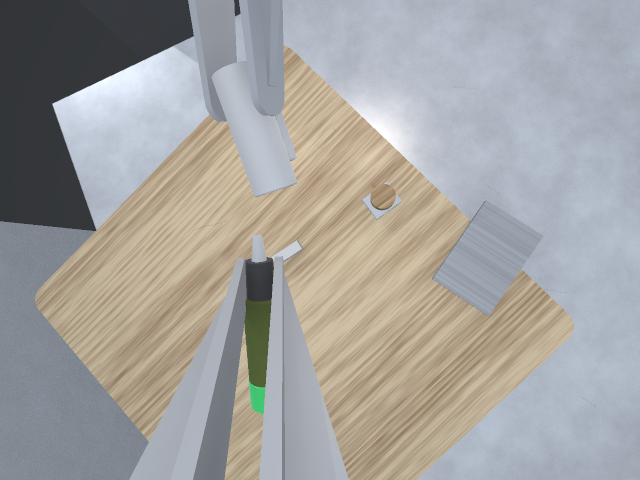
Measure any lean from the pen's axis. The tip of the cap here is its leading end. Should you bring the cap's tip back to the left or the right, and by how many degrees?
The left, 16°

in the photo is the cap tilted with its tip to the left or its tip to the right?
right

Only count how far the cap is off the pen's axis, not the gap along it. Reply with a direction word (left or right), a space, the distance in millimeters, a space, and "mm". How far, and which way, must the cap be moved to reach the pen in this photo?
left 6.9 mm

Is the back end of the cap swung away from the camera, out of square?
Yes

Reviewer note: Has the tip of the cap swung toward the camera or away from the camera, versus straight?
The tip has swung 5° toward the camera.

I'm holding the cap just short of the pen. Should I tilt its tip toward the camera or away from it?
Away from the camera.

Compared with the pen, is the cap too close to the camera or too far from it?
Too far

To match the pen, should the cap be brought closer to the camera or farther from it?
Closer

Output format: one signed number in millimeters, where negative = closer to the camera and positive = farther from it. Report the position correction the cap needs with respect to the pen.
-3.2
